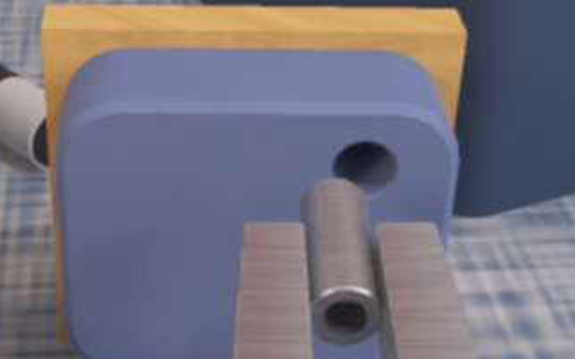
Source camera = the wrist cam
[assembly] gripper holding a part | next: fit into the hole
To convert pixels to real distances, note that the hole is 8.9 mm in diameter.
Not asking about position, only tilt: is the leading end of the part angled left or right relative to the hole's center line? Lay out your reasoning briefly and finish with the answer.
Leading end at [332, 206]
20 mm back along its center line: [343, 303]
If it were straight, that would be at [350, 299]
The difference has a component of 7.8 px left
At about 8.73 px/mm, that's 7.8 / 8.73 = 0.9 mm
Its back end leans asin(0.9 / 20) = 3° that way, so its leading end points right
Final answer: right

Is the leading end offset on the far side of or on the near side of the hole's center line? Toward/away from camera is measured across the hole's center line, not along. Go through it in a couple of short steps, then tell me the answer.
Leading end at [332, 206], hole at [363, 171]
Gap along the axis ≈ 14.5 mm
Pushed straight in, it lands at [322, 150]
Its miss has a component of 29.2 px to the near side
Scale that way ≈ 6.13 px/mm
Offset = 29.2 / 6.13 = 4.8 mm
Final answer: near side

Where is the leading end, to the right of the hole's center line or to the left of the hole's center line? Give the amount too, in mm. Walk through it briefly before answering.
Leading end at [332, 206], hole at [363, 171]
Gap along the axis ≈ 14.5 mm
Pushed straight in, it lands at [322, 150]
Its miss has a component of 36.0 px left
Scale that way ≈ 7.2 px/mm
Offset = 36.0 / 7.2 = 5.0 mm
Final answer: left, 5.0 mm

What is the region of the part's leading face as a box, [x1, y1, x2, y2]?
[299, 178, 366, 233]

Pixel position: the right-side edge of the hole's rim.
[394, 164]

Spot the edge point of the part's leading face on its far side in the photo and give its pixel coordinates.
[339, 232]

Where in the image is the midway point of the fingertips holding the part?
[338, 257]

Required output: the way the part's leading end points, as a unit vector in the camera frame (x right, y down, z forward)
[0.00, -0.55, 0.84]

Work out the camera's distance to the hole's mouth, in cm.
17.3 cm

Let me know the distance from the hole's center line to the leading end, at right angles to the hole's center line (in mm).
6.9 mm
